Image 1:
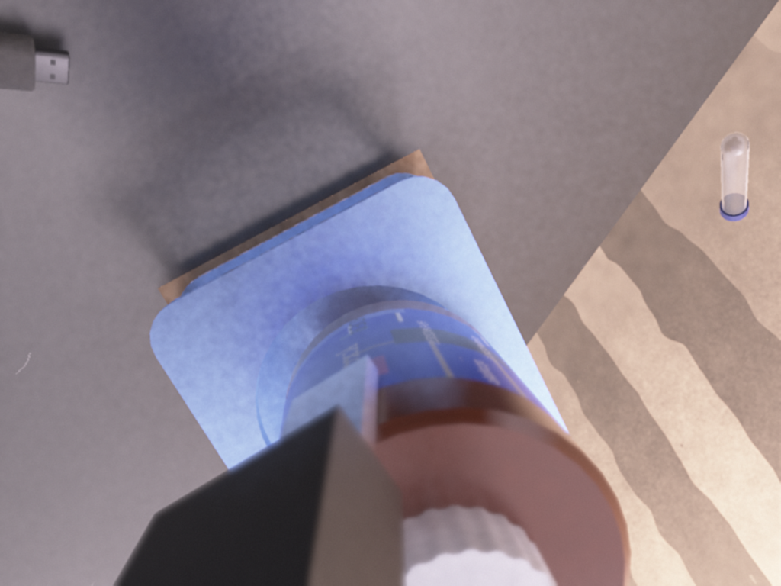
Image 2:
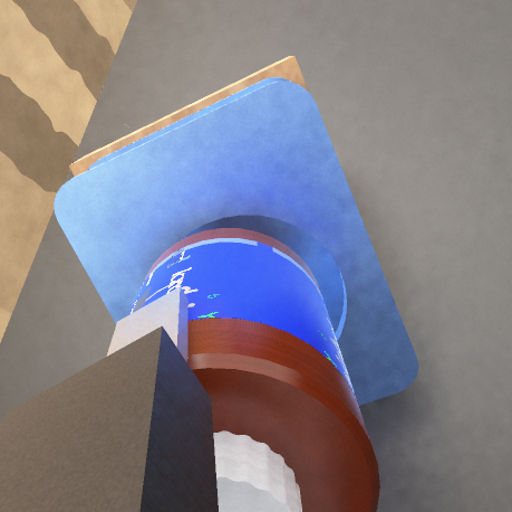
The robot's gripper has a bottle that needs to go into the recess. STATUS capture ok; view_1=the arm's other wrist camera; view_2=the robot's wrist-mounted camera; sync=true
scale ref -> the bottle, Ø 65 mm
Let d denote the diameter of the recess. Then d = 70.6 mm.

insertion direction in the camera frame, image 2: [0.09, -0.32, 0.94]
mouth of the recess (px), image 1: (374, 400)
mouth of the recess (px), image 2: (247, 308)
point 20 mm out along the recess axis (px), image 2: (248, 335)
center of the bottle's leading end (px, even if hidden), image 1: (397, 406)
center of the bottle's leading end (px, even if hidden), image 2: (229, 313)
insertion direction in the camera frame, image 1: [-0.10, -0.21, 0.97]
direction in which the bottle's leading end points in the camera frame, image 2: [0.09, -0.32, 0.94]
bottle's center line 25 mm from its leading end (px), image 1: (408, 443)
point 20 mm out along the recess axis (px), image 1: (379, 427)
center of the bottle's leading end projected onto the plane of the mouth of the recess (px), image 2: (230, 306)
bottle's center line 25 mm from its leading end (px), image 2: (227, 350)
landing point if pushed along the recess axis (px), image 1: (395, 399)
